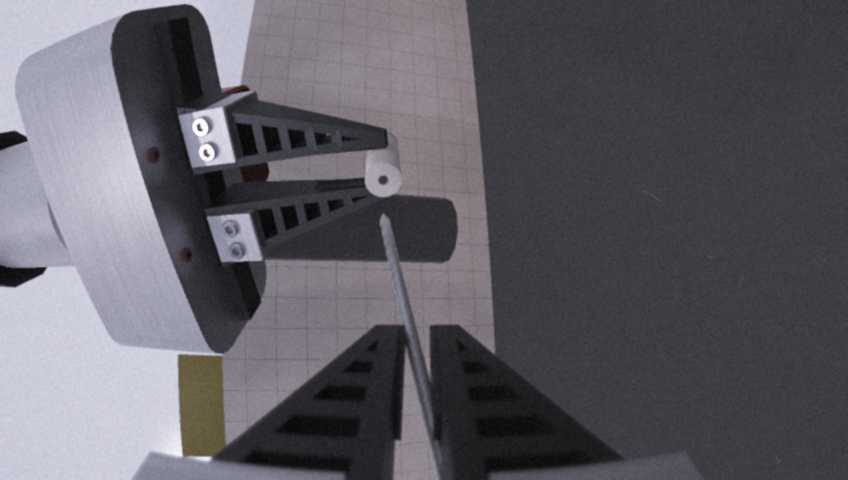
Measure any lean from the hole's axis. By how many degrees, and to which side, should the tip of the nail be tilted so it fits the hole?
5.3° to the right
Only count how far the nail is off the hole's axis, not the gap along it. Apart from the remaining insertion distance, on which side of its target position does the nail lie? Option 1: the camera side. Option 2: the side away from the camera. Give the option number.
2
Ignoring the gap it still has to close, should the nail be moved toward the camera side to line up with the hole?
Yes
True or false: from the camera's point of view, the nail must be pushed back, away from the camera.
False
